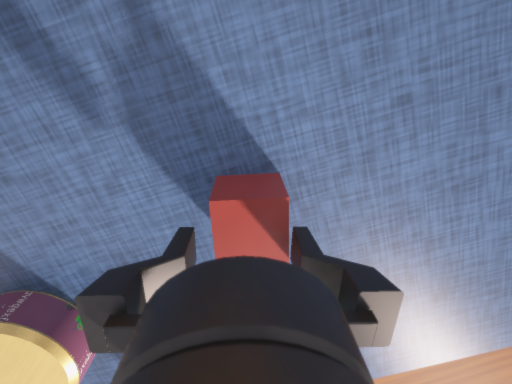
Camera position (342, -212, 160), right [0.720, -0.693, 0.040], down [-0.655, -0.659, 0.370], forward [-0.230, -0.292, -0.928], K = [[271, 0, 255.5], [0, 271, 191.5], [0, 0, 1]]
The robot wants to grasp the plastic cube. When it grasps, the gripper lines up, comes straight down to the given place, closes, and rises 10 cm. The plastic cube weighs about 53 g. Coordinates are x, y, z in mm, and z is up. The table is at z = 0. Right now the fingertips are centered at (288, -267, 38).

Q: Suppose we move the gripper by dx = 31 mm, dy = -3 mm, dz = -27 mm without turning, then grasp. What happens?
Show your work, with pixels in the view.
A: Open fingertips: (241, 189) and (326, 189)
Their height above the table: 11 mm
Way in: a finger hits the plastic cube at (226, 226).
Answer: A finger hits the plastic cube on the way in.

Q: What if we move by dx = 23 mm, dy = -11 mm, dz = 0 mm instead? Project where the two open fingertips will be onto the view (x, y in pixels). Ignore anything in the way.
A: (242, 230) and (338, 229)

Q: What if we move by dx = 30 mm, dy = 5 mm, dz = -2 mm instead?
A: (229, 199) and (329, 199)
